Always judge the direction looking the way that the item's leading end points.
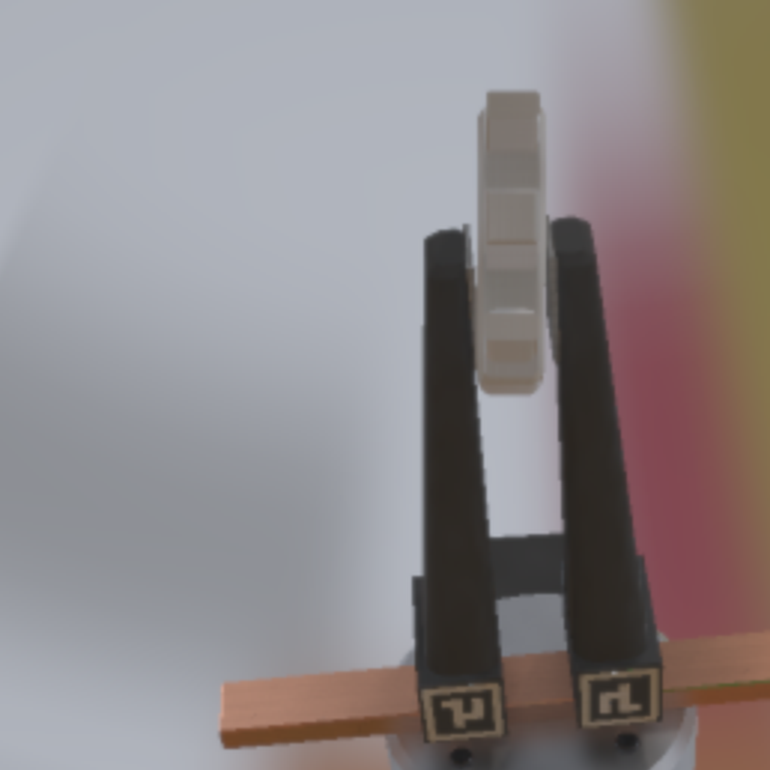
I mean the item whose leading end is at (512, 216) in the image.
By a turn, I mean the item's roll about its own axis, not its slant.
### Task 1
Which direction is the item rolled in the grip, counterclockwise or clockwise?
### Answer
Counterclockwise
